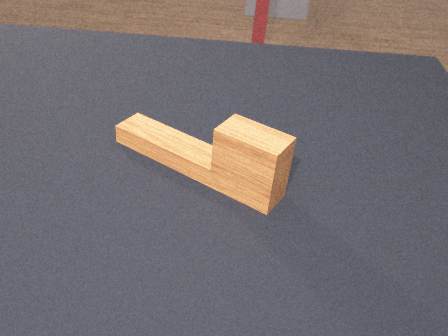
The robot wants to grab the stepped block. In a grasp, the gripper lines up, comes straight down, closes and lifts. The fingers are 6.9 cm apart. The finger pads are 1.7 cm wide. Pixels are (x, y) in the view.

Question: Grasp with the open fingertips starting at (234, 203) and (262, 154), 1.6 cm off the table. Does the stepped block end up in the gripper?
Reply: Yes.
